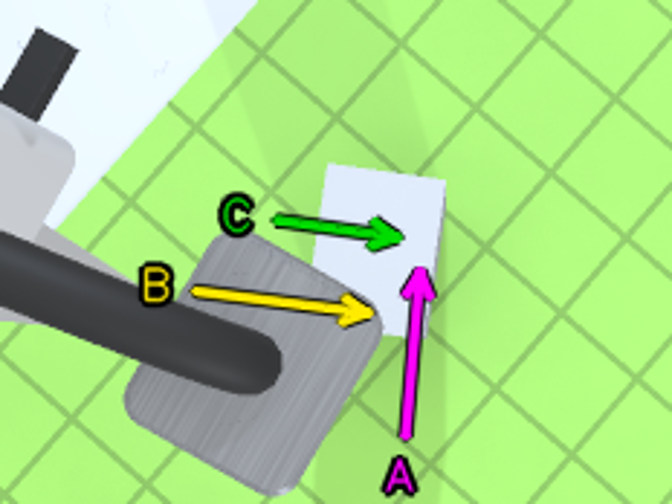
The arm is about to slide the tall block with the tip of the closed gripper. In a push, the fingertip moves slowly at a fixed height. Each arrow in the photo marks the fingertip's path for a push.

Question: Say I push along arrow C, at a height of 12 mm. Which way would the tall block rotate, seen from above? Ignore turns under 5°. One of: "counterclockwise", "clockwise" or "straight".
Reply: clockwise
